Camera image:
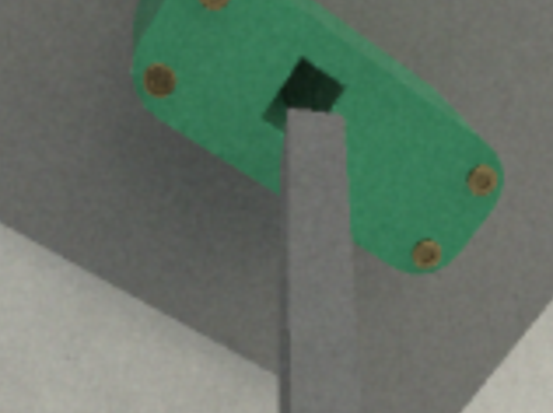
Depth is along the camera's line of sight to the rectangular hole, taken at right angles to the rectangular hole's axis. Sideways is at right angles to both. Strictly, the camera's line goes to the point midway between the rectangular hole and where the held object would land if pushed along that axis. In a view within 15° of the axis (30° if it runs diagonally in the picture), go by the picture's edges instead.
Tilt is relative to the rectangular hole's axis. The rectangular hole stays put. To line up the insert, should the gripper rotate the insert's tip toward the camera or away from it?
Rotate the tip 16° away from the camera.
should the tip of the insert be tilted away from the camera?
yes
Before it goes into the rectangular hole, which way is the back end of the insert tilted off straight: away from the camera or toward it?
The back end is tilted 16° away from the camera.
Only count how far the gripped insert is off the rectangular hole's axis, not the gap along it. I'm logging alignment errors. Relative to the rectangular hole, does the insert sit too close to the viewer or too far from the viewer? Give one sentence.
It sits too far from the viewer.
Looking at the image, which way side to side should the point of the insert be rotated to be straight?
Left
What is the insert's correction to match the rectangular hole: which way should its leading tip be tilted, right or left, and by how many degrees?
Left, 14 degrees
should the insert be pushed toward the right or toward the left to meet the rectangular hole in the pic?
toward the right
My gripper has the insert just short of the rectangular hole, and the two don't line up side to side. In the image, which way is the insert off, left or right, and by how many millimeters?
Left, 1.6 mm
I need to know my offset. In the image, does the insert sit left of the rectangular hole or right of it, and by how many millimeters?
Left of it, 1.6 mm
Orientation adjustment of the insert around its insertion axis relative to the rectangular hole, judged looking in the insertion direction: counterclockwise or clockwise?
clockwise
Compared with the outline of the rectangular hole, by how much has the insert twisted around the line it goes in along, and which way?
Anticlockwise, 28°.
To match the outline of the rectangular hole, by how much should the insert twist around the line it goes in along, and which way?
Clockwise, 28°.
